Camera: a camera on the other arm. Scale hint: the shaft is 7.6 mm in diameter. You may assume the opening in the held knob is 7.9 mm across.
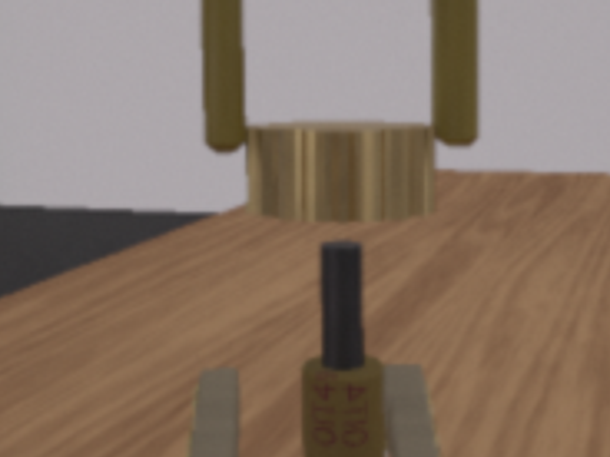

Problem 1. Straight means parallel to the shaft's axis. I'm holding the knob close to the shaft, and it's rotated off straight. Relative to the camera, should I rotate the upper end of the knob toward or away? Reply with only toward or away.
toward
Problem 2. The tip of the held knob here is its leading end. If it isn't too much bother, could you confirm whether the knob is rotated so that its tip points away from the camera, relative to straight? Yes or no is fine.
No
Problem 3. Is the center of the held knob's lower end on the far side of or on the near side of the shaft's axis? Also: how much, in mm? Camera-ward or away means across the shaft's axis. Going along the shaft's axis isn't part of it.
Unclear from this view: probably between 9.0 mm to the near side and 4.0 mm to the far side. I'd look again from closer, or from another side.
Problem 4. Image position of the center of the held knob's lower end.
(340, 209)
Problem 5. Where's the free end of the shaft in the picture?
(340, 244)
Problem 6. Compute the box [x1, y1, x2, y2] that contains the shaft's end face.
[319, 240, 362, 248]
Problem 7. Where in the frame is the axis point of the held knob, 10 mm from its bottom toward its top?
(340, 153)
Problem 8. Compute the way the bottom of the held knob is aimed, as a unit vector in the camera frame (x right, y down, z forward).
[0.00, 1.00, 0.03]
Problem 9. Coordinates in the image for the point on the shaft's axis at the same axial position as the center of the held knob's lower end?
(340, 208)
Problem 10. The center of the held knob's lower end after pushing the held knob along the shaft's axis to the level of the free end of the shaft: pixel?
(341, 246)
